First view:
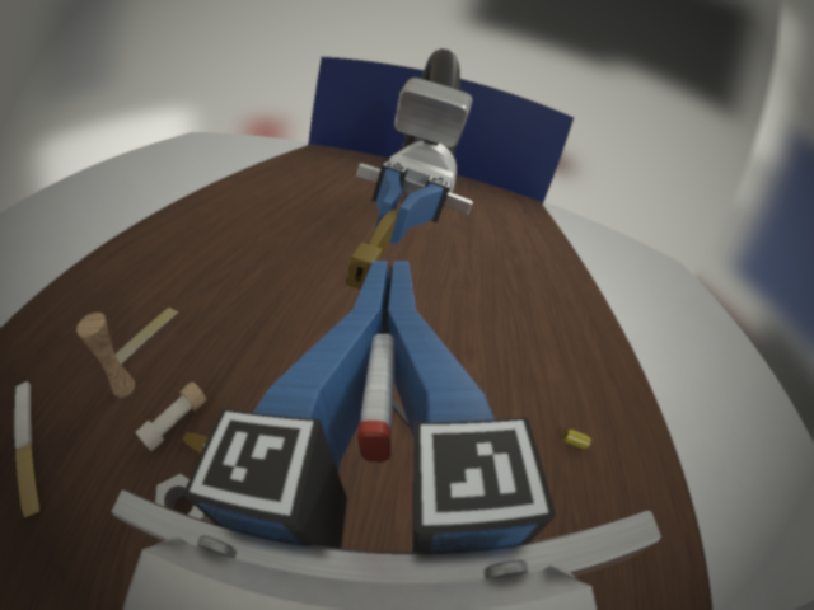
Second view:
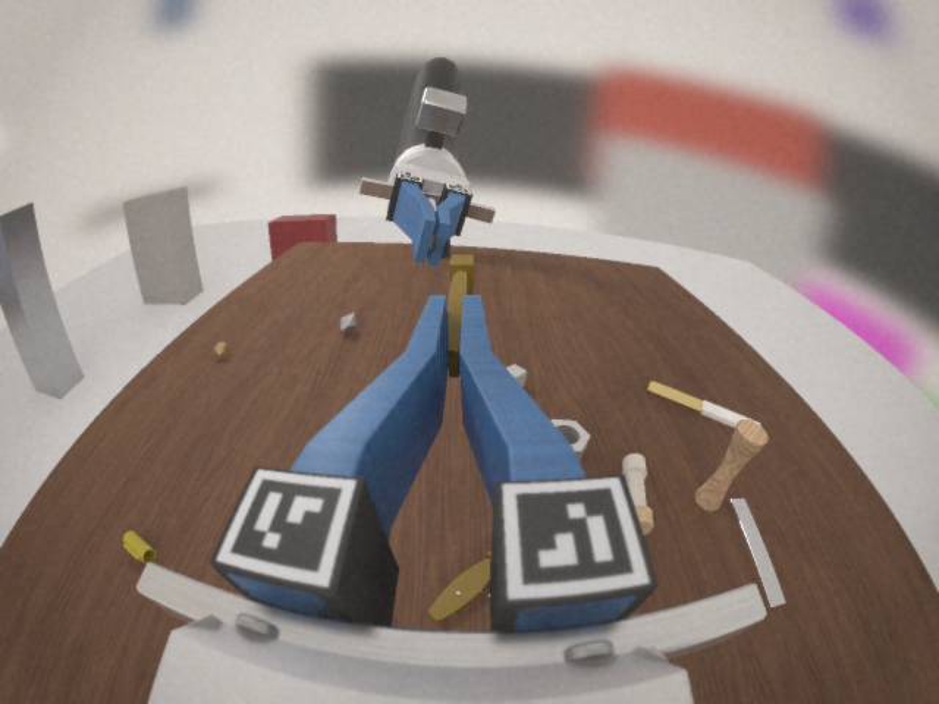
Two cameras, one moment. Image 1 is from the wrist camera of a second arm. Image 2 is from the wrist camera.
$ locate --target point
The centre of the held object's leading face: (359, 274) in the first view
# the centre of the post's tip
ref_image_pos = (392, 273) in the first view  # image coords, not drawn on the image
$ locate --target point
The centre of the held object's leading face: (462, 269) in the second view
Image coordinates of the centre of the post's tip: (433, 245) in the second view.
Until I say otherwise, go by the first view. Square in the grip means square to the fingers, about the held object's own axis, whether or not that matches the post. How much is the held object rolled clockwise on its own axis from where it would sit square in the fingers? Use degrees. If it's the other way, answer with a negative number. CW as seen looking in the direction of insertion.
1.5
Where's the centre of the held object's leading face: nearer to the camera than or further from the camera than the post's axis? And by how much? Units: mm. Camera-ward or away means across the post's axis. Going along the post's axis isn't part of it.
Further, 7 mm
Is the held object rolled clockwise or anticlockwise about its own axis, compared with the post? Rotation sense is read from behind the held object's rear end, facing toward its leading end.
Anticlockwise
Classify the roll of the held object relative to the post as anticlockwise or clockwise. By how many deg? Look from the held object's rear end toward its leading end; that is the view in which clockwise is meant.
Anticlockwise, 16.4°
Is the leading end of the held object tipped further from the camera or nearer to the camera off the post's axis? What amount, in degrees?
Further, 4.4°
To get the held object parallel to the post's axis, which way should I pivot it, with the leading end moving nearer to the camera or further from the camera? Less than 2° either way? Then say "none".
Nearer
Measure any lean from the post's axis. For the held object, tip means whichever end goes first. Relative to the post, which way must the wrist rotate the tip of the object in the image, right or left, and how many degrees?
Right, 8.2 degrees
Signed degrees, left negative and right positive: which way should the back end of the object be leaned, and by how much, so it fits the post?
-8.2°
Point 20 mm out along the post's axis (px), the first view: (395, 252)
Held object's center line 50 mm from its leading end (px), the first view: (387, 228)
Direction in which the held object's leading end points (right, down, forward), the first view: [-0.16, 0.54, -0.83]
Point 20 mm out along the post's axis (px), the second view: (435, 264)
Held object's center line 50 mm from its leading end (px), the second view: (457, 326)
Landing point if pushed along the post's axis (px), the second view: (460, 261)
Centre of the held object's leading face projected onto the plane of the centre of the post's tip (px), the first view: (355, 284)
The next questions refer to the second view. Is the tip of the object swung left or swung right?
It's swung right.
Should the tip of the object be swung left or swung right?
It should be swung left.
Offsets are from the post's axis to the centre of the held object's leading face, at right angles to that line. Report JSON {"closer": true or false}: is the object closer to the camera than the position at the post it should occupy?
{"closer": false}
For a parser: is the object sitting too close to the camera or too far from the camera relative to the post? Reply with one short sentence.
It is too far from the camera.
